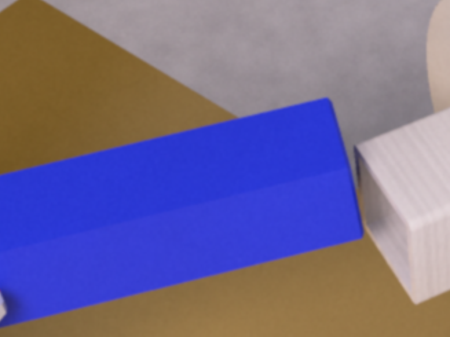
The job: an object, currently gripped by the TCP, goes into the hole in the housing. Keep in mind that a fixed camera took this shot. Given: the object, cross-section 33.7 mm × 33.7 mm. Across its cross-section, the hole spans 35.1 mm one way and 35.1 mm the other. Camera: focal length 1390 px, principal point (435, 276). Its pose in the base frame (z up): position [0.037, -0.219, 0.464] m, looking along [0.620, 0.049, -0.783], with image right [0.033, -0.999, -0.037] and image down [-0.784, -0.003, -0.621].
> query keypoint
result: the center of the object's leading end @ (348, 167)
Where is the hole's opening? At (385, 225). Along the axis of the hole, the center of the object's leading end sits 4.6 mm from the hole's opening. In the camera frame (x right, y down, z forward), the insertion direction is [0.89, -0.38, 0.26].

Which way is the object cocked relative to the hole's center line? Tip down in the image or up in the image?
Down

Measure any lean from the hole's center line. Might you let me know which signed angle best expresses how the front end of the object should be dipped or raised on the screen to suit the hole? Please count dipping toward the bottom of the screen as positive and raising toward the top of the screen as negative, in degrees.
-9°

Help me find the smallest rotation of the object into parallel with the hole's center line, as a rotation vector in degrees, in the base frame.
[3, 2, 14]

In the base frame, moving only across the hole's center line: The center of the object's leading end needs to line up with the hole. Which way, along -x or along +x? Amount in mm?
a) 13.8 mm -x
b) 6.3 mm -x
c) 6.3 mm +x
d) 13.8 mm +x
a

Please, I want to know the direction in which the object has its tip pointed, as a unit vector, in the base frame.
[0.27, -0.96, 0.05]

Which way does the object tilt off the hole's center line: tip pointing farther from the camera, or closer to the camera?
Closer

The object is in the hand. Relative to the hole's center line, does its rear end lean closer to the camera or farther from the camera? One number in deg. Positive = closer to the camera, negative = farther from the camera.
-11
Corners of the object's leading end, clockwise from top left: (331, 101), (350, 167), (364, 232), (345, 167)
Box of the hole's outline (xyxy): [358, 155, 411, 294]
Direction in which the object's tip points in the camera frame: [0.97, -0.24, 0.08]
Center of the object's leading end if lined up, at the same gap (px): (372, 230)
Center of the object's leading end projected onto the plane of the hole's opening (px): (360, 162)
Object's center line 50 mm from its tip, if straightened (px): (207, 224)
